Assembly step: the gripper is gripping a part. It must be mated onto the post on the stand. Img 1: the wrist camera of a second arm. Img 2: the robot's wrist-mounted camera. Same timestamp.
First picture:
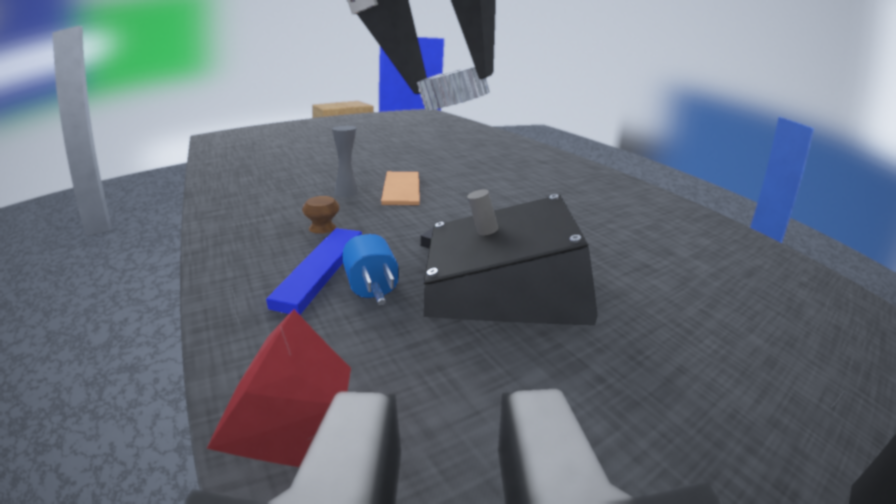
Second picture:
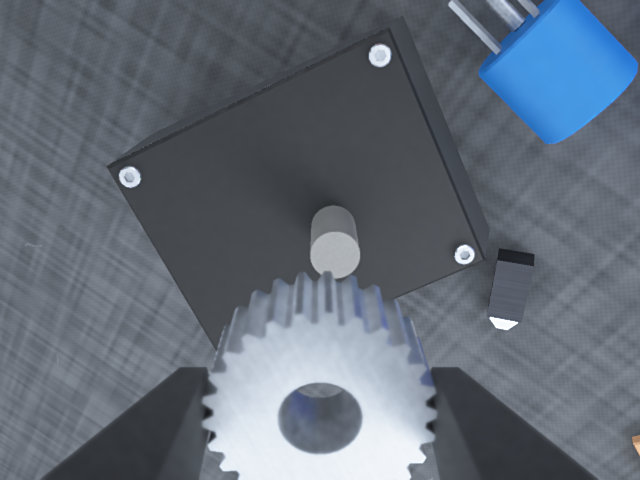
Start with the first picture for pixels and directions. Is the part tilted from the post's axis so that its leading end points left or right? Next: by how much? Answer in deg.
0 degrees
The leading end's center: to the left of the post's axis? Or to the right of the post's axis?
Right
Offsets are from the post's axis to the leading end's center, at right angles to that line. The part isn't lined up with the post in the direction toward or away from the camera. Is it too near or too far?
Too near
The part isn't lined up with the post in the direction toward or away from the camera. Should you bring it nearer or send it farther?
Farther
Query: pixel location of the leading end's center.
(457, 100)
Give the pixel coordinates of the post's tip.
(477, 194)
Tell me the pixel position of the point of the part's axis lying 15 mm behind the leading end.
(450, 74)
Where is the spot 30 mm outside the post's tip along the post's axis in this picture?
(464, 147)
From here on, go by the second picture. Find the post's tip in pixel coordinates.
(335, 255)
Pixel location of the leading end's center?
(319, 365)
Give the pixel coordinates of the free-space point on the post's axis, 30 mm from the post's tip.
(338, 302)
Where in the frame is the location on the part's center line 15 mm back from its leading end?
(320, 414)
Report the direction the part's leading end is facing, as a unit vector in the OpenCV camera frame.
[0.00, -0.34, 0.94]
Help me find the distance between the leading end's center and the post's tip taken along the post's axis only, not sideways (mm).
57.5 mm
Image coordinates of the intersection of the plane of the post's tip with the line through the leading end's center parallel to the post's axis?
(319, 255)
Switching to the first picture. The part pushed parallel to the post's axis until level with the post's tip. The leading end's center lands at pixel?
(484, 193)
